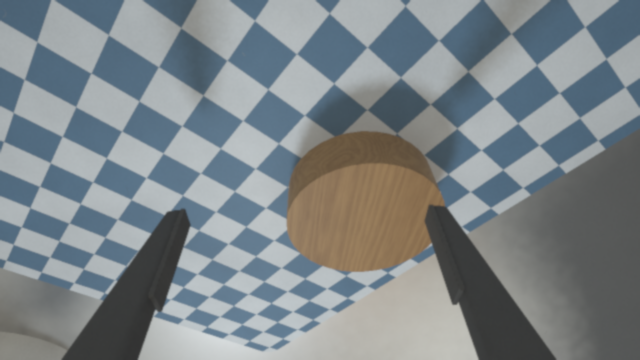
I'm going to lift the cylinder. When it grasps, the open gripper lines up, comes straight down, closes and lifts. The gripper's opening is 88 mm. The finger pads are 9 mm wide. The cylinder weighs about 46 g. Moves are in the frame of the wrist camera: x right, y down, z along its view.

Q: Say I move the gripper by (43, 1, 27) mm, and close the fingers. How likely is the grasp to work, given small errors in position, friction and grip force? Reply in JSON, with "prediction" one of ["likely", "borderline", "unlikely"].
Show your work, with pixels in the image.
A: Open fingertips: (306, 211) and (502, 208)
Their height above the table: 13 mm
Way in: a finger hits the cylinder at (303, 233).
Answer: {"prediction": "unlikely"}

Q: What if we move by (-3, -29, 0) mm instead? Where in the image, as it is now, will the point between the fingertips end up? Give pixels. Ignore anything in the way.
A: (300, 134)

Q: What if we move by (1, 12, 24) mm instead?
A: (313, 237)
